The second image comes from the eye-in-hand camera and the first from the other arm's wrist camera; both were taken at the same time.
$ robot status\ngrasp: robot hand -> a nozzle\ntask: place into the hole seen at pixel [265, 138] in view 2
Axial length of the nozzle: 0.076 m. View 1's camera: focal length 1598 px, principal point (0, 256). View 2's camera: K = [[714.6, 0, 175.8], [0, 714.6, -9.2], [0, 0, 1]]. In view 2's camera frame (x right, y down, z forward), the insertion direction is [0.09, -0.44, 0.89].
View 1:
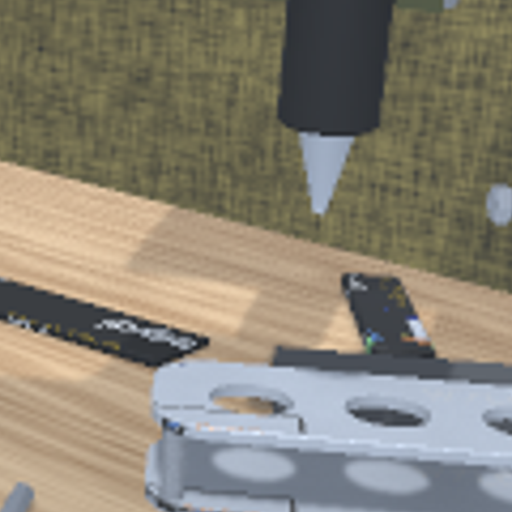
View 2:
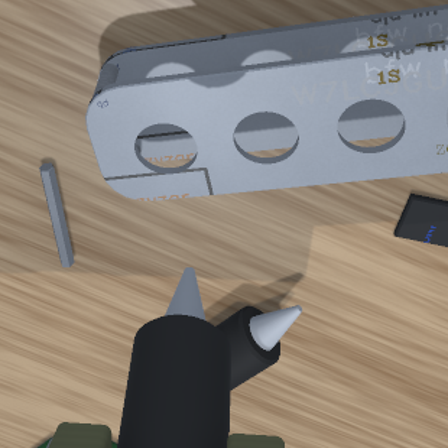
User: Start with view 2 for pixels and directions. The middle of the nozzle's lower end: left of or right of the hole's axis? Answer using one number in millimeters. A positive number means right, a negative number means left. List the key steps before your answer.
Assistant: Tip at (189, 270), hole at (265, 138)
Gap along the axis ≈ 41.8 mm
Pushed straight in, it lands at (200, 152)
Its miss has a component of 64.5 px left
Scale that way ≈ 3.63 px/mm
Offset = 64.5 / 3.63 = 17.8 mm
So: -17.8
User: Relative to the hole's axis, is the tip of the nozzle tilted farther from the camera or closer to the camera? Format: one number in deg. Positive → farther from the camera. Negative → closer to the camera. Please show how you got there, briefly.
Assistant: If it were straight, the nozzle would be seen about 48° from end-on
It's seen about 51° from end-on
Its rear end leans 51 - 48 = 3° farther from the camera, so its tip points closer to the camera
So: -3
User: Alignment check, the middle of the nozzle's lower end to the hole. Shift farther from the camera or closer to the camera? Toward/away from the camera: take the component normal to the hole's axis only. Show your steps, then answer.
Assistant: View 2: tip at (189, 270), hole at (265, 138)
View 1: tip at (318, 212), hole at (387, 411)
Let g be the gap along the axis, d the offset away from view 2's camera, and s the offset to the right in view 2
s ≈ -17.8 mm
In view 2 it looks 29.4 mm out along the axis: 0.61 g + 0.79 d + 0.06 s = 29.4
In view 1 it looks 37.4 mm out along the axis: 0.94 g - 0.35 d - 0.02 s = 37.4
Solving: g = 41.8 mm, d = 6.3 mm
So: Closer
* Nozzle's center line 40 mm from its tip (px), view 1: (338, 14)
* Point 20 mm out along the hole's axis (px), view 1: (399, 320)
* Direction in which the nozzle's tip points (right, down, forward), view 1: [-0.03, 0.95, 0.32]
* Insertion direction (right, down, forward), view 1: [-0.05, 0.96, 0.28]
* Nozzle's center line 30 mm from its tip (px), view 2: (177, 400)
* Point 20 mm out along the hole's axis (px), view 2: (267, 188)
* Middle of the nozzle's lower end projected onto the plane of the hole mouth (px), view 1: (298, 407)
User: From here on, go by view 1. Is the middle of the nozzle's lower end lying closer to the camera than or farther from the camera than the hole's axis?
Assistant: Closer
